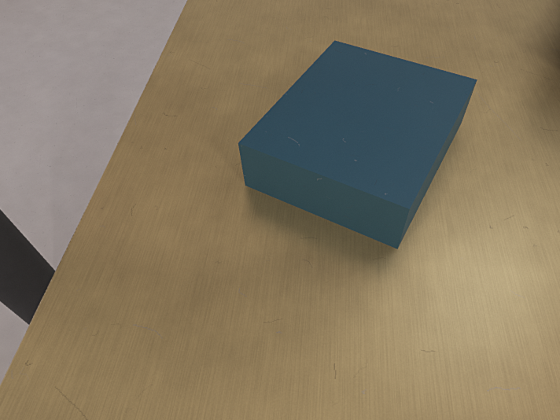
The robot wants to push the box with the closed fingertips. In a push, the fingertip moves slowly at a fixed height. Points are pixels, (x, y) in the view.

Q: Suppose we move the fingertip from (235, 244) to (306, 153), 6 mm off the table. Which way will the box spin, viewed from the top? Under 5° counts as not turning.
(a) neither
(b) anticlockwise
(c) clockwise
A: c
